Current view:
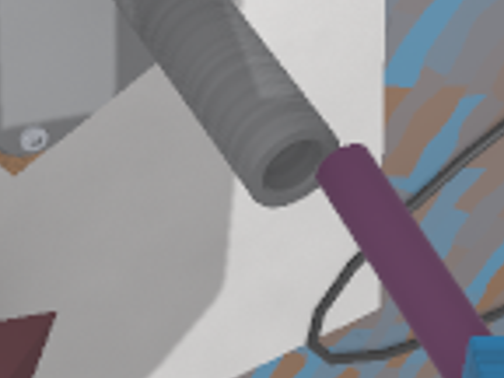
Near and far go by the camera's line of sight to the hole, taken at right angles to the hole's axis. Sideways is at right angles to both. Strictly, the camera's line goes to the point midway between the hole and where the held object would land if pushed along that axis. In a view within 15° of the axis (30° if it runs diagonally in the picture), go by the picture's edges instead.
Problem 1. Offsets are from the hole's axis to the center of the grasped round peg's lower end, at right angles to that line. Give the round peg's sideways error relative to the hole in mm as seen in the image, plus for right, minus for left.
+4.8 mm
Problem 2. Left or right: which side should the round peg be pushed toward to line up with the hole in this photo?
left
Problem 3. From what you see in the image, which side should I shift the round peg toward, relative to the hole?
The left
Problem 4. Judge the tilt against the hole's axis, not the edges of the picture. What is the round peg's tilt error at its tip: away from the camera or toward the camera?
The tip is off by 3° toward the camera.
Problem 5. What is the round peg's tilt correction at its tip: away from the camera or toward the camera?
The tip needs 3° away from the camera.
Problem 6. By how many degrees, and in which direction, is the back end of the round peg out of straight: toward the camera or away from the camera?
3°, away from the camera
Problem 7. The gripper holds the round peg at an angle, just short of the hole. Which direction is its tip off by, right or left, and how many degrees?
Right, 4 degrees
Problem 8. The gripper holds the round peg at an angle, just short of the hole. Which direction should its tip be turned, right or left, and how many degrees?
Left, 4 degrees
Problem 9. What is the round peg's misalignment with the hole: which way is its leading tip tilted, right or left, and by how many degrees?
Right, 4 degrees
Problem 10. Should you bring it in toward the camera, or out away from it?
In toward the camera
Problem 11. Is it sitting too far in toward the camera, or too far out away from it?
Too far out away from it
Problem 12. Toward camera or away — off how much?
3.5 mm away from the camera.
